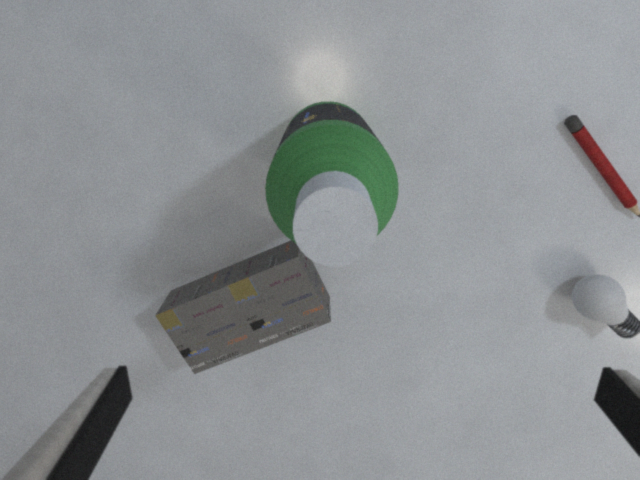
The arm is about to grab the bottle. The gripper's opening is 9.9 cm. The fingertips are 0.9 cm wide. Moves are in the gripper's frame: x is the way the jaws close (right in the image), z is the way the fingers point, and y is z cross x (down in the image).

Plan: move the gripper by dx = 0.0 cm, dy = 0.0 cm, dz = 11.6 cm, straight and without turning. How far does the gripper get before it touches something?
All the way
